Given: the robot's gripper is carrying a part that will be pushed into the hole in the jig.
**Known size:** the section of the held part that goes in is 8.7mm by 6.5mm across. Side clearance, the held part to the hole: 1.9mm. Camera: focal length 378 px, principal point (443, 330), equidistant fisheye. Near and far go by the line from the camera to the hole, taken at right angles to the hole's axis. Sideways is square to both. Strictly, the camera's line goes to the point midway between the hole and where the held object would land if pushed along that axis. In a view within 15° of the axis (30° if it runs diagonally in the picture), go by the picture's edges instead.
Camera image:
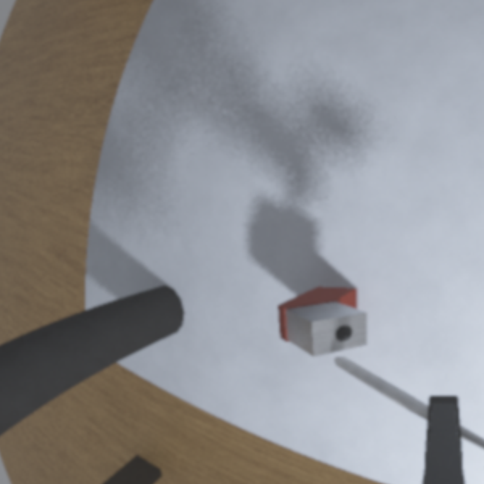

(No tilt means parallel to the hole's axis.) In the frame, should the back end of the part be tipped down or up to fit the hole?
up

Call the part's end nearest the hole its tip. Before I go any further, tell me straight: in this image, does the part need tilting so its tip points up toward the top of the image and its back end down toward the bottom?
No

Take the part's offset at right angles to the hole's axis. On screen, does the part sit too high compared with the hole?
No
